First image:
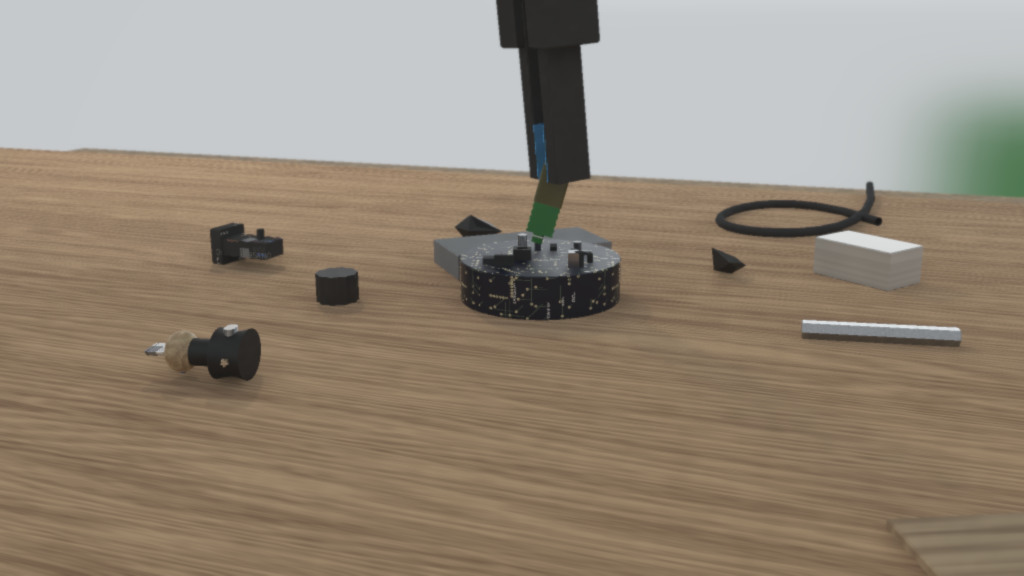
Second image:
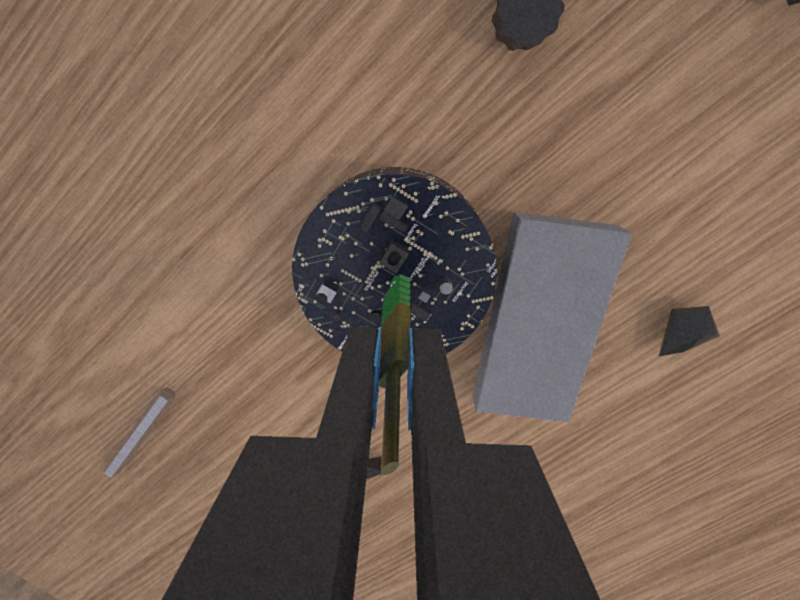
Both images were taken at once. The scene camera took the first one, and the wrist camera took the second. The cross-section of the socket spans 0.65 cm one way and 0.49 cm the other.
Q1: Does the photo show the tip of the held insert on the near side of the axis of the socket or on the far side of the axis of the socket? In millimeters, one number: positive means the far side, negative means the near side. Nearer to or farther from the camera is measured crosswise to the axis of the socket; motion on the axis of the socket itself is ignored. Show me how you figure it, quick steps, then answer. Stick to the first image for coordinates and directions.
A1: The first image: tip at (536, 242), socket at (522, 247)
The second image: tip at (396, 281), socket at (393, 258)
Let g be the gap along the axis, d the offset away from the first image's camera, and s the offset to the right in the first image
s ≈ 7.7 mm
In the first image it looks 2.8 mm out along the axis: 0.97 g + 0.23 d = 2.8
In the second image it looks 2.4 mm across the axis (right is positive): 0.93 d - 0.37 s = 2.4
Solving: g = 1.5 mm, d = 5.6 mm
So: 5.6
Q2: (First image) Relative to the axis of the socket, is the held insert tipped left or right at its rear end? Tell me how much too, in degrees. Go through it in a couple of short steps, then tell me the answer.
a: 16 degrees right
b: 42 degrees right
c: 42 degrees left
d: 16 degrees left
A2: Tip at (536, 242)
30 mm back along its center line: (551, 190)
If it were straight, that would be at (536, 189)
The difference has a component of 15.1 px right
At about 1.83 px/mm, that's 15.1 / 1.83 = 8.3 mm
Its rear end leans asin(8.3 / 30) = 16° that way, so its tip points left
So: a
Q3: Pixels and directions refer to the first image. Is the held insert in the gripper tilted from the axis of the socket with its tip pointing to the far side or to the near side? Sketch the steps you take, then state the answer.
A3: If it were straight, the held insert would be seen about 77° from end-on
It's seen about 87° from end-on
Its rear end leans 87 - 77 = 10° to the far side, so its tip points to the near side
So: Near side
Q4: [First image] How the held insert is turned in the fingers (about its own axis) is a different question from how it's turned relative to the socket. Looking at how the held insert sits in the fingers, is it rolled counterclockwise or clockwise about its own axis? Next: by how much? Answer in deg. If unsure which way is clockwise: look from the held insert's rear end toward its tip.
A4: Clockwise, 26 degrees
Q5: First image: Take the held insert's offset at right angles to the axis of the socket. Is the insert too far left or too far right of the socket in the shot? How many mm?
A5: Right, 7.7 mm
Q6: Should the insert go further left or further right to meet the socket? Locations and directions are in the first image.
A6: left
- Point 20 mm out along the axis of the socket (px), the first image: (522, 211)
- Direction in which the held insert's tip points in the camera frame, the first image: [-0.27, 0.96, 0.10]
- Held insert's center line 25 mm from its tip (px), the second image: (395, 323)
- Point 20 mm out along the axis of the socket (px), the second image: (391, 275)
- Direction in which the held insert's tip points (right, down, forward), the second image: [0.02, -0.66, 0.75]
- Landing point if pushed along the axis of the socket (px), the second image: (396, 280)
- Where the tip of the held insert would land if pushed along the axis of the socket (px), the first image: (536, 245)
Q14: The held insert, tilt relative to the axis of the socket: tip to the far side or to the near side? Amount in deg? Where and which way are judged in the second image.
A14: Near side, 19 degrees
